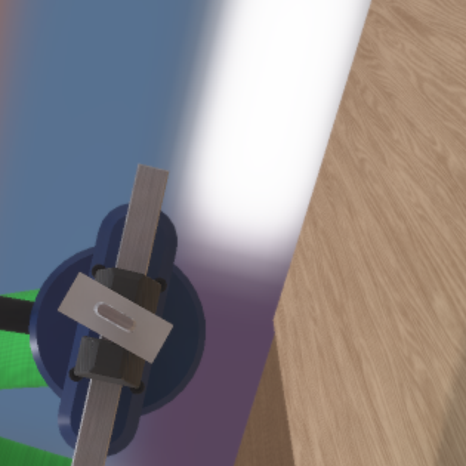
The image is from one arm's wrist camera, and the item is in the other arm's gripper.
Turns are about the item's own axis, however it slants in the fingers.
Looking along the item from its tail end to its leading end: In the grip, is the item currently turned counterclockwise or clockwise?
Counterclockwise
